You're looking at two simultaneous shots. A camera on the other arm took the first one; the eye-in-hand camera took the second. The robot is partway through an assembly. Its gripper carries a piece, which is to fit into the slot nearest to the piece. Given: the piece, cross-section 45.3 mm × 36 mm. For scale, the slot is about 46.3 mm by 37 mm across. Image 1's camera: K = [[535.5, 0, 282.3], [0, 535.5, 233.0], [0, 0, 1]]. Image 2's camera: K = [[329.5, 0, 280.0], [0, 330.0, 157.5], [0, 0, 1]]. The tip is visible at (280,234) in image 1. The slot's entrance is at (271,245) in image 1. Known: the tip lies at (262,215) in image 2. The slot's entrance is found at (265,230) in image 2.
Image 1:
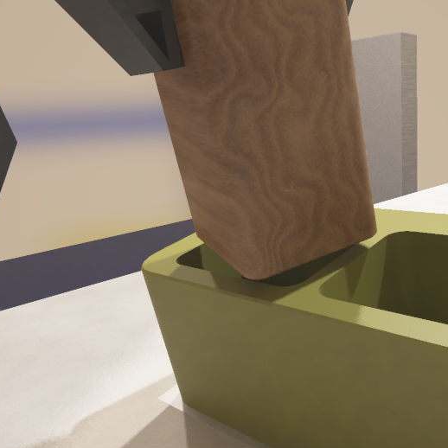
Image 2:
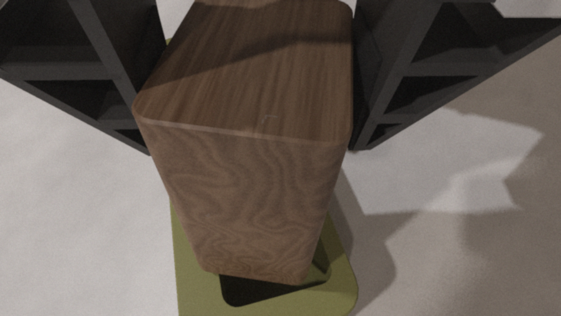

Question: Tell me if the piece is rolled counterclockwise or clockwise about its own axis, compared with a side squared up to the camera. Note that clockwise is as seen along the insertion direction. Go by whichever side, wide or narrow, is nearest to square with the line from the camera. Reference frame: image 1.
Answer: Counterclockwise
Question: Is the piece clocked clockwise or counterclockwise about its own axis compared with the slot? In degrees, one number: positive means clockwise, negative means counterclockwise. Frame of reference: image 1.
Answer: 23
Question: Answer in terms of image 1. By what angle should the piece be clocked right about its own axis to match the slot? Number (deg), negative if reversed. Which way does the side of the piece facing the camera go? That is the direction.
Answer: 23
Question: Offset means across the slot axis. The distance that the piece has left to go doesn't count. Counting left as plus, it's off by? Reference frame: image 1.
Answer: -2.9 mm
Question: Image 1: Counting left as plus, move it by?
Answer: 2.9 mm
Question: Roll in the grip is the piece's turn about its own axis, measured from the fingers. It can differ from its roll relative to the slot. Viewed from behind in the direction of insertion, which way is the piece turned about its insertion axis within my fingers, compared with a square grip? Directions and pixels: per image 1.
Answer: Clockwise
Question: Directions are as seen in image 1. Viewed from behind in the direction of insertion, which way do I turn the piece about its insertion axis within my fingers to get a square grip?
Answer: Anticlockwise
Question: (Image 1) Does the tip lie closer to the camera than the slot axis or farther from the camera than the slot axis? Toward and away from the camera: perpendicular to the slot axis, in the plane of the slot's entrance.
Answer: Closer
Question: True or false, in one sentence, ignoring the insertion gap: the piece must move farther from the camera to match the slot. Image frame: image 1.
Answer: True, it must move farther from the camera.
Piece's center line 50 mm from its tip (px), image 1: (240,40)
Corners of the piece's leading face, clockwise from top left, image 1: (195,234), (299,199), (382,233), (253,283)
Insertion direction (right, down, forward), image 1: [0.19, 0.92, 0.35]
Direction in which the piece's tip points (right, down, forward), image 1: [0.19, 0.92, 0.35]
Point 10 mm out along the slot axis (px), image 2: (265,217)
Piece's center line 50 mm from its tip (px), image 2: (261,115)
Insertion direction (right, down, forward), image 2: [-0.04, 0.61, 0.79]
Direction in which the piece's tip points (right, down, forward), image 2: [-0.04, 0.61, 0.79]
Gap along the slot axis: 3.7 mm
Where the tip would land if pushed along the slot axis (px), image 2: (262,220)
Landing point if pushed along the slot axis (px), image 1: (282,246)
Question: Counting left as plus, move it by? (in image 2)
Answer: -1.1 mm
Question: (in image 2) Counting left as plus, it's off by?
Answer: 1.1 mm
